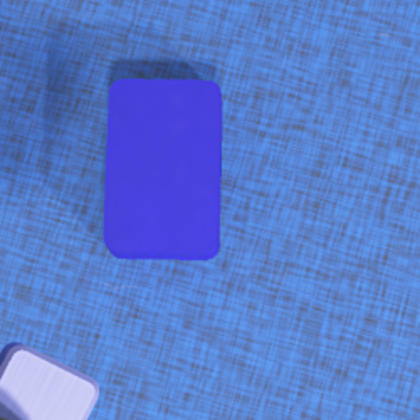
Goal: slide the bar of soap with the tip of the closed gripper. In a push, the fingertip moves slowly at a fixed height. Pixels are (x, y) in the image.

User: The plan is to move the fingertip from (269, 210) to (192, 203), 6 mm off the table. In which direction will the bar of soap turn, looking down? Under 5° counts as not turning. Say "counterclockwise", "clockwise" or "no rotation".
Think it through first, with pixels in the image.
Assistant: In the image, it goes mostly left.
The center of mass is at (164, 170).
The push's line passes below the center of mass.
Pushing left, below the center of mass, turns it clockwise.
Answer: clockwise
